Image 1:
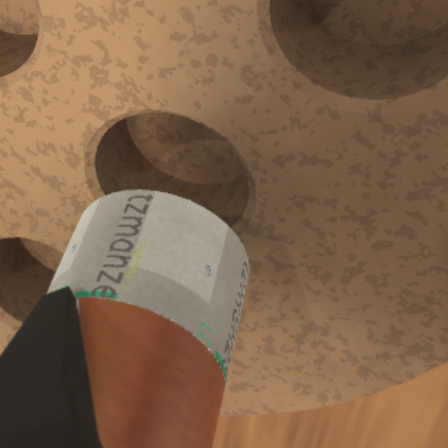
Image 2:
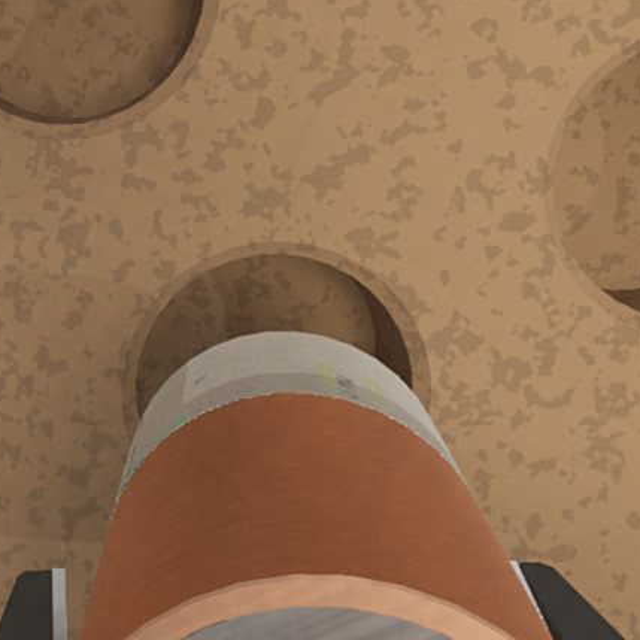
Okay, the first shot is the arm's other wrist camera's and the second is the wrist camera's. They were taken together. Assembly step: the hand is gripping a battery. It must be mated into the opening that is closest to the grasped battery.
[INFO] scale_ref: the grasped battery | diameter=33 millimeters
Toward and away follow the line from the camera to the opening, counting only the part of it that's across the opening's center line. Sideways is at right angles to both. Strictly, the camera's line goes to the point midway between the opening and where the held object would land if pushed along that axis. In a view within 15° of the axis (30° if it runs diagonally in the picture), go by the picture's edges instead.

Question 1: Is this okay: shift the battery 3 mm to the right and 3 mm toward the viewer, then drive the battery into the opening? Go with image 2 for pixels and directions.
Not yet. Swing the battery's back end 5.4 degrees to the right and 2.5 degrees away from the viewer, pivoting on its tip. Then make that move, and slide it straight in.
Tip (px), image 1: (161, 252)
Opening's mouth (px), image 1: (167, 184)
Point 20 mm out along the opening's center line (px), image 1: (137, 249)
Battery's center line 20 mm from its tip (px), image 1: (132, 341)
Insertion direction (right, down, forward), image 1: [0.34, -0.54, 0.77]
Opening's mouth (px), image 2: (275, 393)
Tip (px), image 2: (284, 483)
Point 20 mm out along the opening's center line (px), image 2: (301, 445)
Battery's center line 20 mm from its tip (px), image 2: (293, 561)
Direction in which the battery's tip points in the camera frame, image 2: [0.16, -0.12, 0.98]
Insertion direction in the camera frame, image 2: [0.05, -0.12, 0.99]
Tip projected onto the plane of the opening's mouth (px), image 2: (261, 428)
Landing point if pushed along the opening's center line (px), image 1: (188, 188)
